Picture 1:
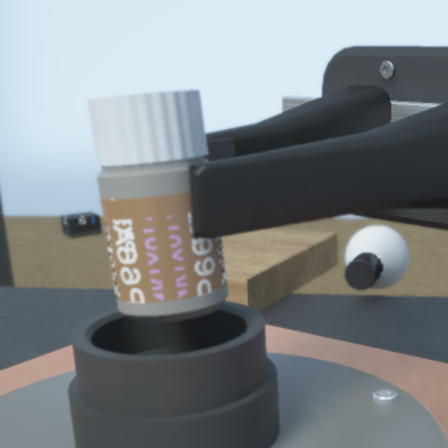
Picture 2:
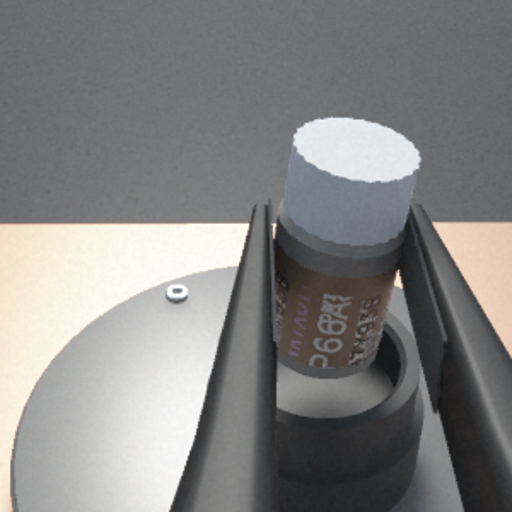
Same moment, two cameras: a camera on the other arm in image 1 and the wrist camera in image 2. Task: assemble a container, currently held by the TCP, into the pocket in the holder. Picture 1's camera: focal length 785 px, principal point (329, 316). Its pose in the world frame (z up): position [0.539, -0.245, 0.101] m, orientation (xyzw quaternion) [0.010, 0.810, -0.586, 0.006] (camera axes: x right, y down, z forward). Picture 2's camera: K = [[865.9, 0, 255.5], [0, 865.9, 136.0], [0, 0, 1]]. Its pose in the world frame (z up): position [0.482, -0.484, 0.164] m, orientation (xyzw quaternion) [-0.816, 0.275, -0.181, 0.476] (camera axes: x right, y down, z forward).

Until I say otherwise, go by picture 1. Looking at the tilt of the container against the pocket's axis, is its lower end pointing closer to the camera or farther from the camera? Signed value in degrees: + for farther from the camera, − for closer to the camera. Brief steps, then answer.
If it were straight, the container would be seen about 73° from end-on
It's seen about 77° from end-on
Its tail end leans 77 - 73 = 4° farther from the camera, so its lower end points closer to the camera
Answer: -4

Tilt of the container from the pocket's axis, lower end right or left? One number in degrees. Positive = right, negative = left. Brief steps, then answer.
Lower end at (175, 310)
30 mm back along its center line: (153, 159)
If it were straight, that would be at (162, 160)
The difference has a component of 8.9 px left
At about 5.34 px/mm, that's 8.9 / 5.34 = 1.7 mm
Its tail end leans asin(1.7 / 30) = 3° that way, so its lower end points right
Answer: 3
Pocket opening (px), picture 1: (170, 325)
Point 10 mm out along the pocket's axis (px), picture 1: (165, 278)
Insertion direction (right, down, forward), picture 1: [0.02, 0.95, 0.31]
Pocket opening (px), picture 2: (318, 351)
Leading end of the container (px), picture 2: (316, 343)
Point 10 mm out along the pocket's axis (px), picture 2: (322, 309)
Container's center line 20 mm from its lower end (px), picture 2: (334, 256)
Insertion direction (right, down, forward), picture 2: [-0.03, 0.88, 0.48]
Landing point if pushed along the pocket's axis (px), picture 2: (315, 355)
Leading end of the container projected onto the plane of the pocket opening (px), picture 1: (176, 324)

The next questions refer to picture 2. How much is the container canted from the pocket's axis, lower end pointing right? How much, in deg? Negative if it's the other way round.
-5
